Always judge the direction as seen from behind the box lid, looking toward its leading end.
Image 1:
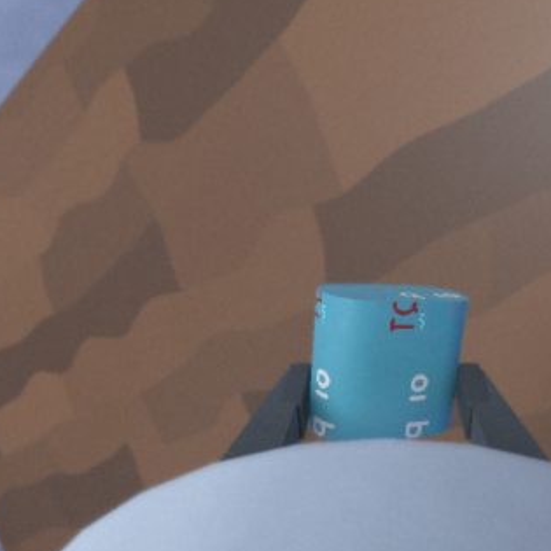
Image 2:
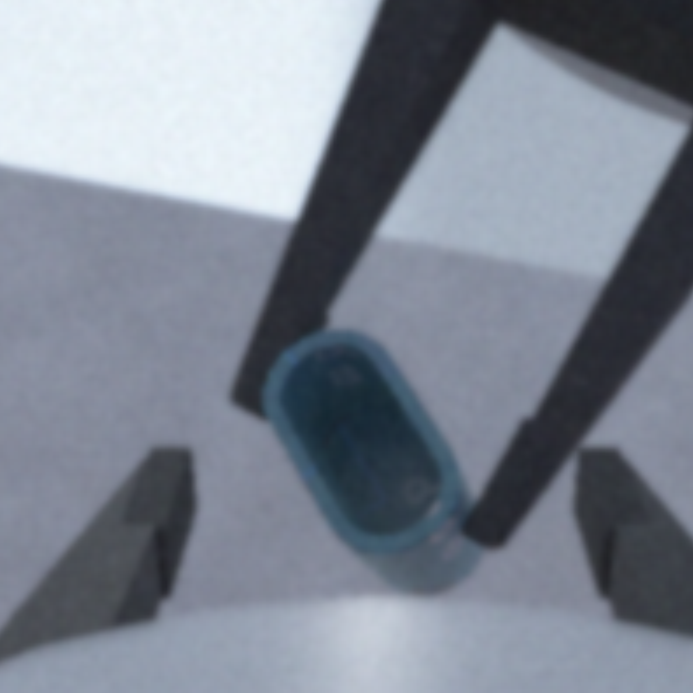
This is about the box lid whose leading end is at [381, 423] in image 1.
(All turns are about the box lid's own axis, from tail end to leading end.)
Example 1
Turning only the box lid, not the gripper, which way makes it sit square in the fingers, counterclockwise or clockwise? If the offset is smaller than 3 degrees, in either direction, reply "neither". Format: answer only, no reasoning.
clockwise
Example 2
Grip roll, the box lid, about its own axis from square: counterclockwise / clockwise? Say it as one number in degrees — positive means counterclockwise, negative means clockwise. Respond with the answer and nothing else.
28
